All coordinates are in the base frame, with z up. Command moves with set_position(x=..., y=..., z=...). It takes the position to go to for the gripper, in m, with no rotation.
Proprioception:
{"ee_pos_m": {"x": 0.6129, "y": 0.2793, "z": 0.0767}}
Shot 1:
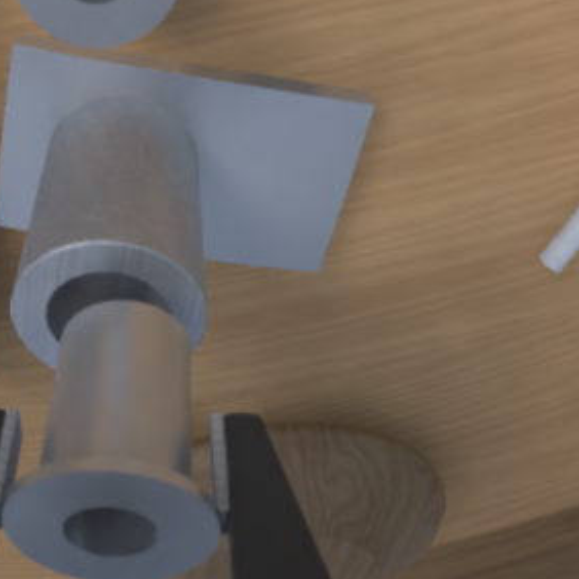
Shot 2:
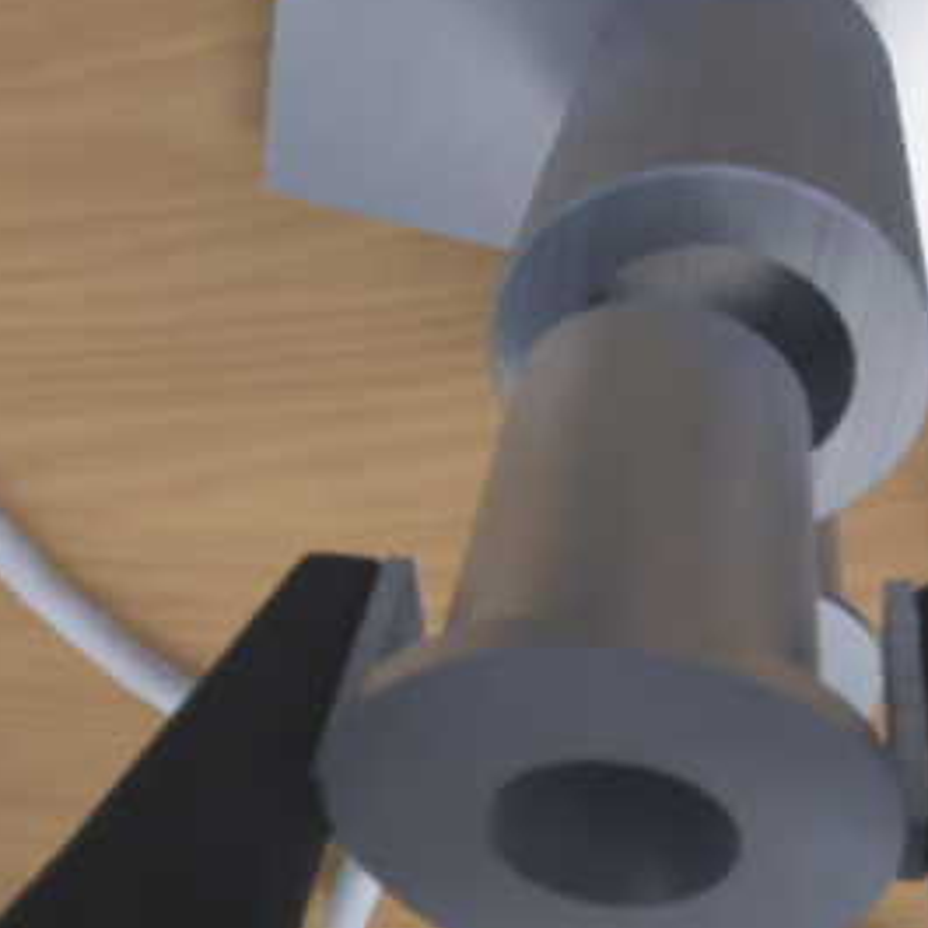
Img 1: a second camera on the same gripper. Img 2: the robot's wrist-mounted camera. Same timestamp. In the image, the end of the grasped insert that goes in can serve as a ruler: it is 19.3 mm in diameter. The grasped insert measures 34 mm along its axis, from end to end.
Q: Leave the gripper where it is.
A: set_position(x=0.6129, y=0.2793, z=0.0767)
